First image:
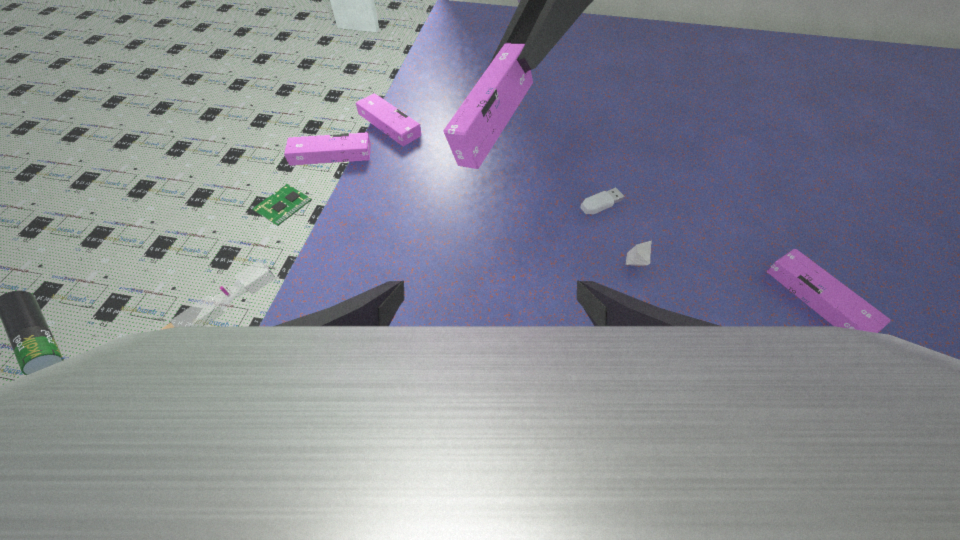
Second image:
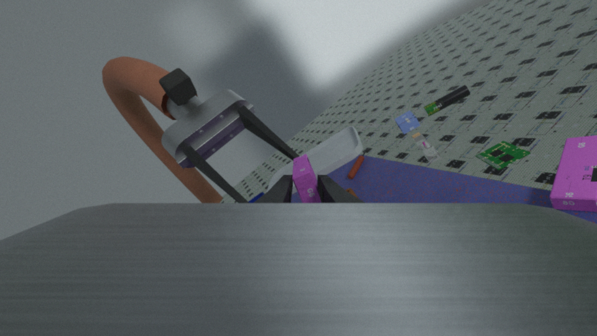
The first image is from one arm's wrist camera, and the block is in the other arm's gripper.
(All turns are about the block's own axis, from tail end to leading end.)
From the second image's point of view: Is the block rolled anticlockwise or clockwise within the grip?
anticlockwise
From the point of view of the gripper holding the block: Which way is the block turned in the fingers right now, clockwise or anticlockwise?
anticlockwise
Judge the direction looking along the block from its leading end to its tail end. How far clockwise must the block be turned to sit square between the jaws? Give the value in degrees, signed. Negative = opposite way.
-22
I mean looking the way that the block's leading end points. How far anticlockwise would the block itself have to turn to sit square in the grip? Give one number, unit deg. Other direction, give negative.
-22
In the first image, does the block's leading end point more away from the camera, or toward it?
toward
